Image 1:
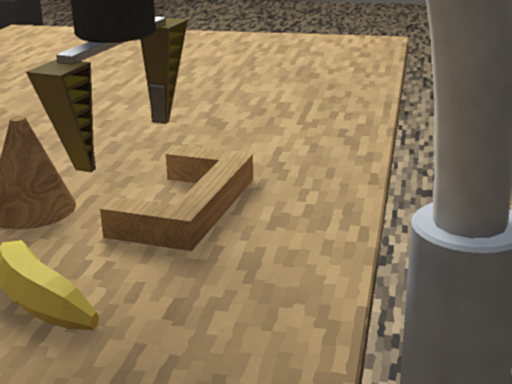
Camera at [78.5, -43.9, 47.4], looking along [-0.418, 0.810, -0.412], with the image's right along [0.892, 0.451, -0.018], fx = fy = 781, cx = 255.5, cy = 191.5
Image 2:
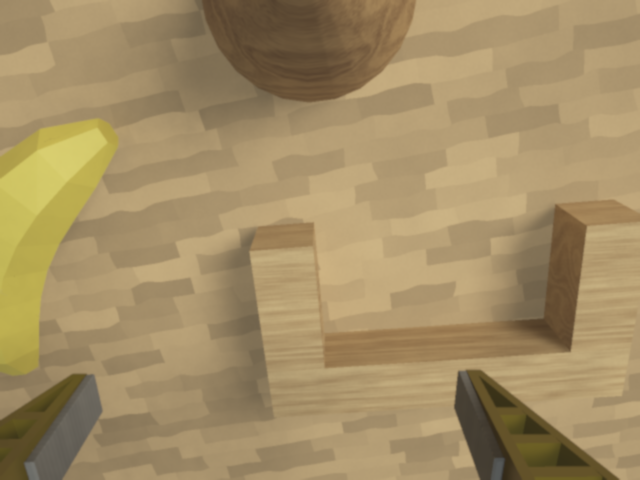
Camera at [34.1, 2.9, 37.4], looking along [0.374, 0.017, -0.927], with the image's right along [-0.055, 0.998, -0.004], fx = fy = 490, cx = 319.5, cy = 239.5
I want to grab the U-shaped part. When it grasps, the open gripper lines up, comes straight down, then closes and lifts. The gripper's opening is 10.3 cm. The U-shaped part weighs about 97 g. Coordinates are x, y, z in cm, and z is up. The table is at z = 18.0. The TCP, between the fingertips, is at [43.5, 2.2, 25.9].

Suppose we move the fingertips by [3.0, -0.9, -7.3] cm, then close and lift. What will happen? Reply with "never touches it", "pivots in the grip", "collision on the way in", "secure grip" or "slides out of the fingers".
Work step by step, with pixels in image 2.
Open fingertips: [155, 337] and [384, 334]
Their height above the table: 0.6 cm
Way in: a finger hits the U-shaped part at [390, 373].
Answer: collision on the way in

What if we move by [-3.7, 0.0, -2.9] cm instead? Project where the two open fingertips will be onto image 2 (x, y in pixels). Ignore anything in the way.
[124, 238] and [450, 233]

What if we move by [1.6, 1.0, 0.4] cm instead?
[133, 446] and [483, 443]

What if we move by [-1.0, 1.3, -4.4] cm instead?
[181, 290] and [463, 287]

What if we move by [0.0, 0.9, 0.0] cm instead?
[131, 393] and [486, 390]

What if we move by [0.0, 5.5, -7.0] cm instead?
[298, 289] and [542, 286]

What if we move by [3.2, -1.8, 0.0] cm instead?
[54, 473] and [382, 470]
